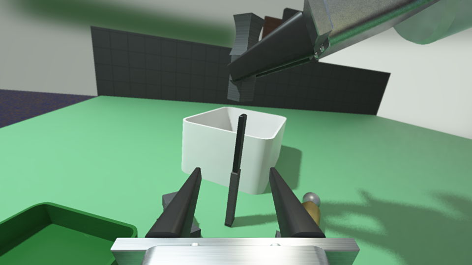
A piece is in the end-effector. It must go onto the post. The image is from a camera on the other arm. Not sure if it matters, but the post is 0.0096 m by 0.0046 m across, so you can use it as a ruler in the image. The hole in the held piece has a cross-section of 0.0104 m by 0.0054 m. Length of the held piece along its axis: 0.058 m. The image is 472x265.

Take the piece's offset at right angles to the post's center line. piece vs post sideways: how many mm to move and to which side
4.0 mm, right

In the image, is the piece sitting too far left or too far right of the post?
Left
